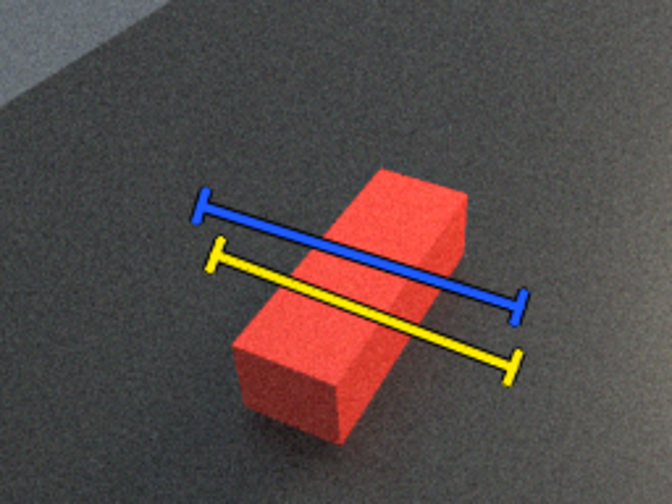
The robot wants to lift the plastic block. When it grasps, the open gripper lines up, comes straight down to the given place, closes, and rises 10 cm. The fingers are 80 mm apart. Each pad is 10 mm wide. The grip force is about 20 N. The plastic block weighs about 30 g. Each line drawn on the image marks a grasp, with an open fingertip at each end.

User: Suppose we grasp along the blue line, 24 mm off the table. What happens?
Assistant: The fingers miss it, and close on air.
